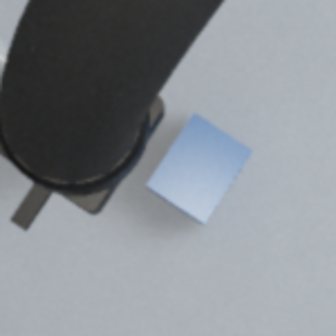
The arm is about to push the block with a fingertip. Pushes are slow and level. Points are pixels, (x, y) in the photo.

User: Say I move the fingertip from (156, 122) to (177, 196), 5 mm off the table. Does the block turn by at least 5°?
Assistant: Yes.
